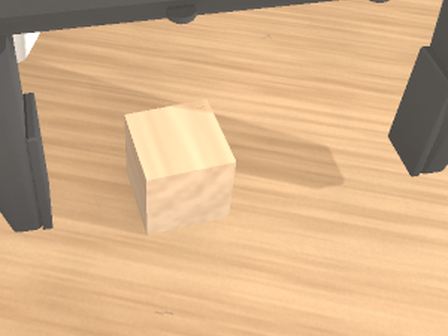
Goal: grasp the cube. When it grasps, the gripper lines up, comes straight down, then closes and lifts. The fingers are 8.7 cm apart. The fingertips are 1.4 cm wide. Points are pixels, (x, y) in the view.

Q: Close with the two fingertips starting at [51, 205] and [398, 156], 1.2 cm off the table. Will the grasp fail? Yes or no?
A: No
